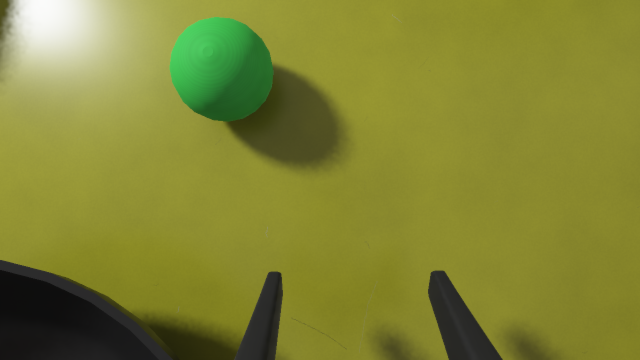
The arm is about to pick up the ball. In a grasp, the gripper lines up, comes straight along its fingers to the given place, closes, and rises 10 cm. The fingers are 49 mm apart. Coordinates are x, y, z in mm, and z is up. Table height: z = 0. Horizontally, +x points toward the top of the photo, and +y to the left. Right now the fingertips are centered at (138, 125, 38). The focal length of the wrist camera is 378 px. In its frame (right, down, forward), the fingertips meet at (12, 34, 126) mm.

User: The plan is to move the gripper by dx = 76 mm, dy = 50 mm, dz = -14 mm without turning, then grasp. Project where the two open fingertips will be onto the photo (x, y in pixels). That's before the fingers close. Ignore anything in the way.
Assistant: (157, 74) and (284, 72)

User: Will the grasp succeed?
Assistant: Yes.
